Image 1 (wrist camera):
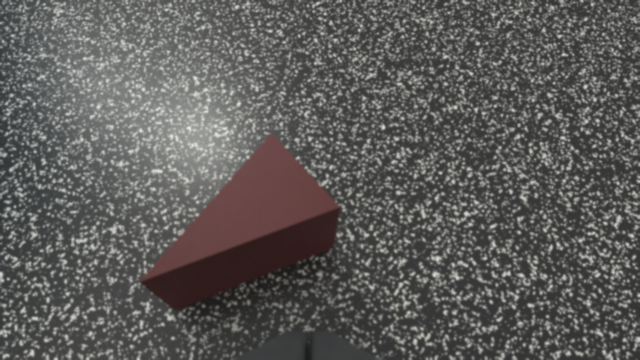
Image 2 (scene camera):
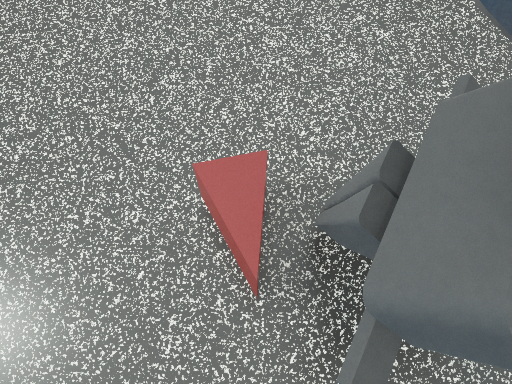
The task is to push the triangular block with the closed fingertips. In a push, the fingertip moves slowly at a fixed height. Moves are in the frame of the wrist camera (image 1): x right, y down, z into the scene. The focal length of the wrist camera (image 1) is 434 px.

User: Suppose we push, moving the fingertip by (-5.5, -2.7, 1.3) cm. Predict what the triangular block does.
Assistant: It slides, and turns clockwise by about 30° (seen from above).

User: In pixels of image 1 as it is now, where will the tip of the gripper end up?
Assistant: (136, 256)

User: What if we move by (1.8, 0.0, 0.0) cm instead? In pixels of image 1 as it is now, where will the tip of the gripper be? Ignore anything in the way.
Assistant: (370, 359)
